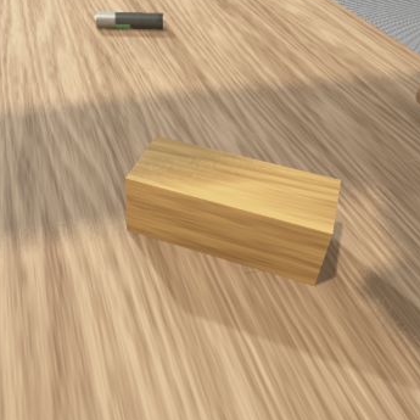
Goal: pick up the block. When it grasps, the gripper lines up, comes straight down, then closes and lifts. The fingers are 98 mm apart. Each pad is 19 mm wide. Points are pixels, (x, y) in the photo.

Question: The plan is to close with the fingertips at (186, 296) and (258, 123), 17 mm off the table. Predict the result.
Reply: It's held firmly, and lifts cleanly.
